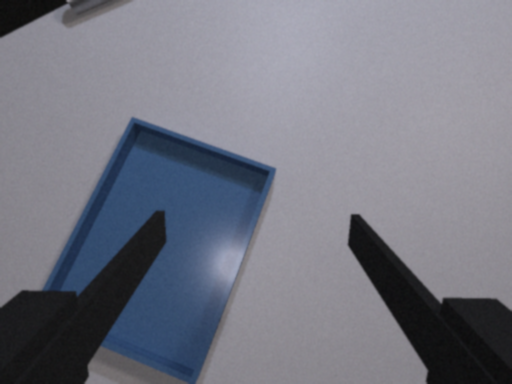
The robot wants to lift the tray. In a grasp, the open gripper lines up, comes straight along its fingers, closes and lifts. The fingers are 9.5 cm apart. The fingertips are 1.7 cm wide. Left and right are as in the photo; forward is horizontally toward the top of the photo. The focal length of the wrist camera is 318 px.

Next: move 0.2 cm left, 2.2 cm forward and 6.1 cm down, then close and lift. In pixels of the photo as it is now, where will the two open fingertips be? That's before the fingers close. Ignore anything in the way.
(188, 206) and (319, 209)

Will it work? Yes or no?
No

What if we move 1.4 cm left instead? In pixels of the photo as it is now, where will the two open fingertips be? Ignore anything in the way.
(139, 225) and (322, 229)

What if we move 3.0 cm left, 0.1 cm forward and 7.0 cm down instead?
(150, 237) and (280, 240)

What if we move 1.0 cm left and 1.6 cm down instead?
(155, 229) and (322, 232)

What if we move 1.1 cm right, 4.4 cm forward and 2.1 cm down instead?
(197, 159) and (350, 162)
